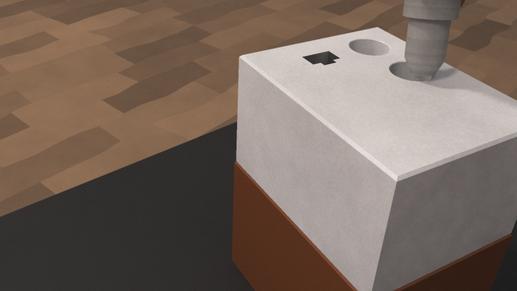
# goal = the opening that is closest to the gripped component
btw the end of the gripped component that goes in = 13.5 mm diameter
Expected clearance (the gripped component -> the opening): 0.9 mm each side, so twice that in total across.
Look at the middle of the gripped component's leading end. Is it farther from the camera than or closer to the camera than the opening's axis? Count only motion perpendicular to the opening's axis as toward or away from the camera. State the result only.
Closer
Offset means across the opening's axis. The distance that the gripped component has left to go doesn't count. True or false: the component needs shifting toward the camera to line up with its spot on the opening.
False
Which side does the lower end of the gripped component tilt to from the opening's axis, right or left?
Right
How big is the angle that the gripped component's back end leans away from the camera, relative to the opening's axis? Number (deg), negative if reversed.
13
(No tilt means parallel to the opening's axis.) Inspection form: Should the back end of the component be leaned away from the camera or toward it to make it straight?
The back end should be leaned 13° toward the camera.
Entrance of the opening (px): (411, 70)
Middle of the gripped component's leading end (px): (422, 73)
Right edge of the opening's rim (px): (434, 74)
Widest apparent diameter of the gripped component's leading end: 25 px
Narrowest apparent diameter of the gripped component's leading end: 5 px
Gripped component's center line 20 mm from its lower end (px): (430, 13)
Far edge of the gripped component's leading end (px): (423, 71)
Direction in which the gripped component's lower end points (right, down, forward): [-0.03, 0.94, 0.33]
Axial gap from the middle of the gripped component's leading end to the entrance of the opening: 0.0016 m
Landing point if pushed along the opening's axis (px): (421, 77)
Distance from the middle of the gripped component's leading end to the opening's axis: 0.0057 m
